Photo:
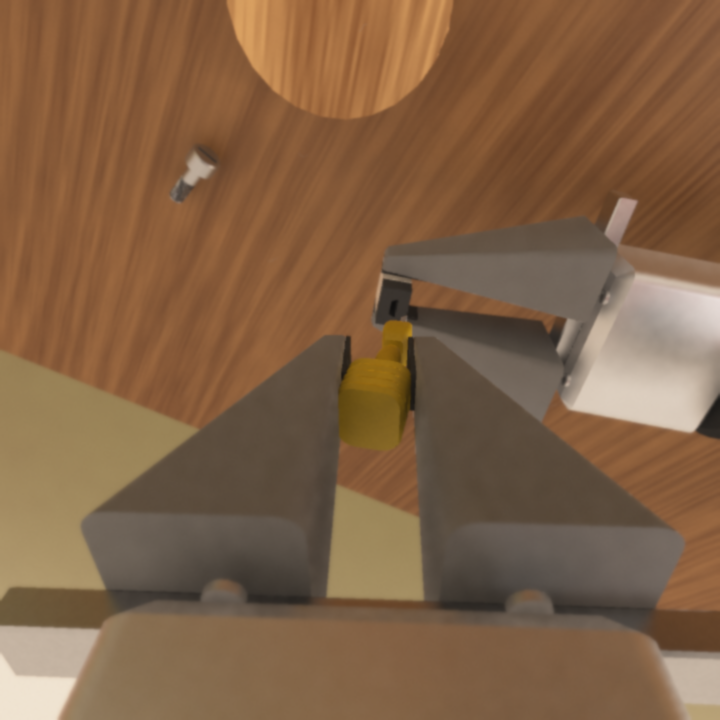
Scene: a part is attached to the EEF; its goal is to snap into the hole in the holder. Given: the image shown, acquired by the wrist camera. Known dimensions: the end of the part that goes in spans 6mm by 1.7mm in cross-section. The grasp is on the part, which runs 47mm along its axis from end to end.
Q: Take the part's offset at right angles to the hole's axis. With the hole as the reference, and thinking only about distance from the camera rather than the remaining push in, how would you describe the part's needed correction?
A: Further from the camera
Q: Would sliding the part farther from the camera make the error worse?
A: No
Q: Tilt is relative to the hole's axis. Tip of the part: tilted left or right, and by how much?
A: Right by 11°
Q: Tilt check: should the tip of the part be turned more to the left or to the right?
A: left
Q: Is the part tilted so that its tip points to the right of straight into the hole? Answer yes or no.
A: yes
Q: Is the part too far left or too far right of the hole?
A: right
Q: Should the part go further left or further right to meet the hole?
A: left
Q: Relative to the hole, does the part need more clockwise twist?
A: Yes.
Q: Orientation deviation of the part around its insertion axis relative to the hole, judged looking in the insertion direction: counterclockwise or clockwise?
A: counterclockwise
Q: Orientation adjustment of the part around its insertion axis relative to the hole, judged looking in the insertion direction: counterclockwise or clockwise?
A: clockwise
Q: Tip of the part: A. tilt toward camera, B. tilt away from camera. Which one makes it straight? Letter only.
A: A
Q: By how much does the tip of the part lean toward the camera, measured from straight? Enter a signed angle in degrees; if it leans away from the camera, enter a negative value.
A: -3°
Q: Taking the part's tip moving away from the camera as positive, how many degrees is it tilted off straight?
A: 3°
